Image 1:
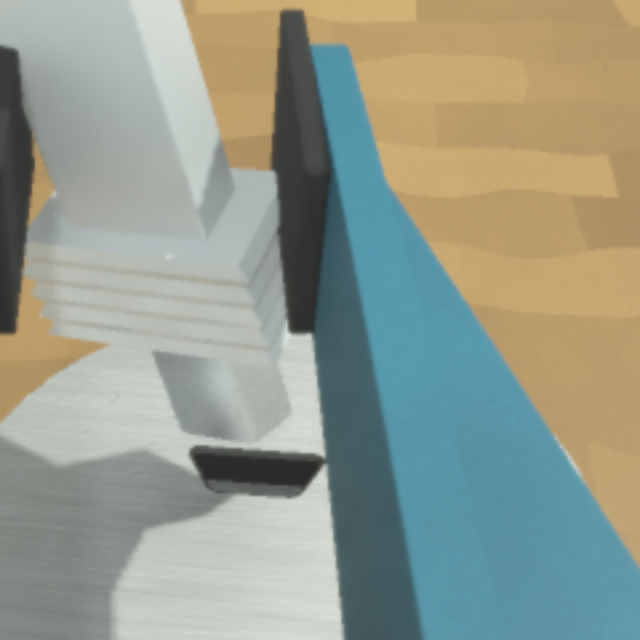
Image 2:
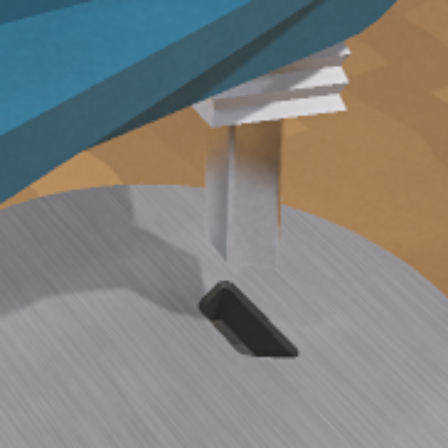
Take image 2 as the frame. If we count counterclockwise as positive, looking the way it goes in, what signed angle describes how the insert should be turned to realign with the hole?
18°
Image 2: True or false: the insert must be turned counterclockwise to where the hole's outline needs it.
True
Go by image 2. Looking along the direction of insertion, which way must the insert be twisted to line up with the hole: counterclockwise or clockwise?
counterclockwise
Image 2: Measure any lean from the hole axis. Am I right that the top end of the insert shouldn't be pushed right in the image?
No
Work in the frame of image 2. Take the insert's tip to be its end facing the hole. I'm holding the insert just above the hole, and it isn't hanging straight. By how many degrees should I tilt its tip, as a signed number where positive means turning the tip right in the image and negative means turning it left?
-10°
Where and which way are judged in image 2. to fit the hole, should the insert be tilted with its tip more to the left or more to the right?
left
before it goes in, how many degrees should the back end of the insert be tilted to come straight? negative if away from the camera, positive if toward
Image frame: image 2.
+11°
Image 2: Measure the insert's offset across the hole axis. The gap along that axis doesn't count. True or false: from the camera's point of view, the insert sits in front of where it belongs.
False
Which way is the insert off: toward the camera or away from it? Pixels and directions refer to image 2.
Away from the camera, 3 mm.
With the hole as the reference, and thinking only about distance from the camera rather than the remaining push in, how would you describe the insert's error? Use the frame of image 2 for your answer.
Further from the camera than the target
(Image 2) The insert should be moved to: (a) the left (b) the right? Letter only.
b
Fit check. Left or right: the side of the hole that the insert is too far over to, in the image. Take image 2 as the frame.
Left
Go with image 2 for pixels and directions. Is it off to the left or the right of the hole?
left
